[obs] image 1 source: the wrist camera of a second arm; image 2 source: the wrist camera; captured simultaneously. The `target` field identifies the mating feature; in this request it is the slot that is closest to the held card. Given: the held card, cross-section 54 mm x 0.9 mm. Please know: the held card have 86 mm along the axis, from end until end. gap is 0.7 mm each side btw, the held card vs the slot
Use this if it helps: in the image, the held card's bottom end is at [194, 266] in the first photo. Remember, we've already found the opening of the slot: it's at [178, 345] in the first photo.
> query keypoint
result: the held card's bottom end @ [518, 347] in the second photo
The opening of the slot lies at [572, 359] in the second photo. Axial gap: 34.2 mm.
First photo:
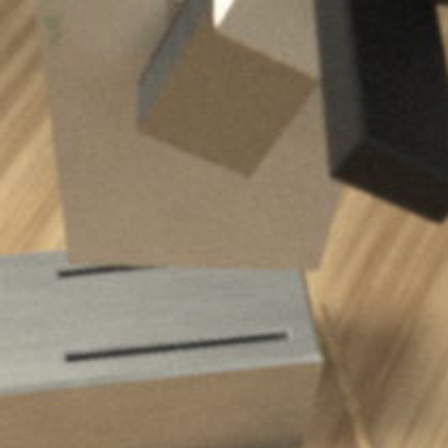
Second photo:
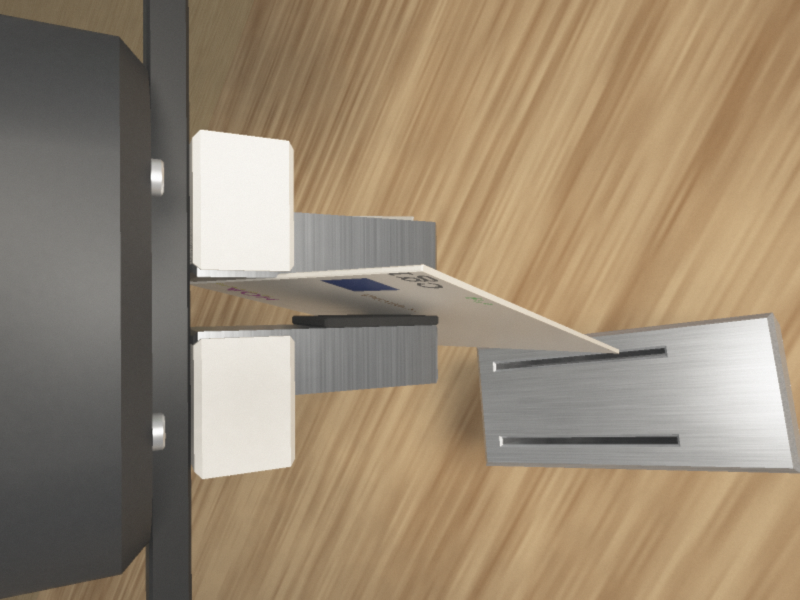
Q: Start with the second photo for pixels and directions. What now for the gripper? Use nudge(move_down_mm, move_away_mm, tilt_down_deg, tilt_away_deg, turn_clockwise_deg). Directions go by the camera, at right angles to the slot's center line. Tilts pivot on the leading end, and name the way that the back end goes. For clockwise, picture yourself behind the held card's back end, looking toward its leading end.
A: nudge(2.3, -3.3, 5, -1, -8)
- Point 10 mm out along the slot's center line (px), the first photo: [178, 321]
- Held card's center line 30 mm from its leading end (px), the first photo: [200, 179]
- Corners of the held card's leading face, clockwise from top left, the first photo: [75, 261], [312, 267], [312, 271], [75, 265]
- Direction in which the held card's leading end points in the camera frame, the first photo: [-0.02, 0.35, 0.94]
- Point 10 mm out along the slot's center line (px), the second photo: [561, 359]
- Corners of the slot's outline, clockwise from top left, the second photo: [495, 363], [663, 347], [664, 355], [495, 369]
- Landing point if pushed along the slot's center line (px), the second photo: [562, 351]
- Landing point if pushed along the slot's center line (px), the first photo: [191, 353]
